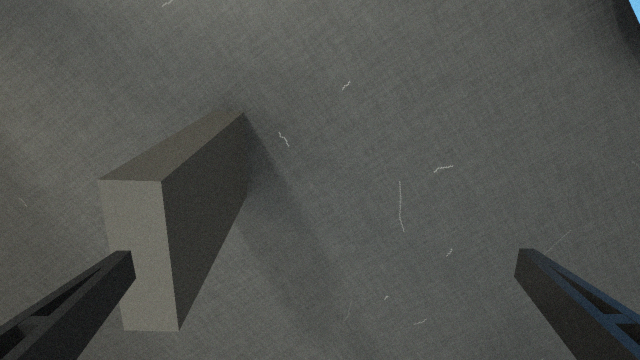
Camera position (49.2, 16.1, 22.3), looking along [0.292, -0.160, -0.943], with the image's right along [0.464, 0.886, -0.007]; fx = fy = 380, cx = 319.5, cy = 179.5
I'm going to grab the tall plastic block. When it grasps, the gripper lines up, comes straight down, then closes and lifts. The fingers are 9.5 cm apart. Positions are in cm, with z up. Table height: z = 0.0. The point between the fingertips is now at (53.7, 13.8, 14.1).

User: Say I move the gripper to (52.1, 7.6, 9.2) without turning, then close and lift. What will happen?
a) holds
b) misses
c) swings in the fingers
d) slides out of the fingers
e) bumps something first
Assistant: a

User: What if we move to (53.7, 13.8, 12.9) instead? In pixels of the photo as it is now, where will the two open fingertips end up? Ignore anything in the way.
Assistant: (153, 241) and (495, 239)

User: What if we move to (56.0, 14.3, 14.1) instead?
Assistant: (201, 320) and (563, 319)

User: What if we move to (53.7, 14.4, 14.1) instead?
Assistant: (153, 254) and (542, 252)

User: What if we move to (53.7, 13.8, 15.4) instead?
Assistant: (106, 295) and (544, 294)

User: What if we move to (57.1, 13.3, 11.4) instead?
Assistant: (218, 302) and (495, 301)

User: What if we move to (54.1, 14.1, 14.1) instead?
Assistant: (155, 271) and (535, 269)

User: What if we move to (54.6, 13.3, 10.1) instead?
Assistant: (191, 226) and (457, 225)
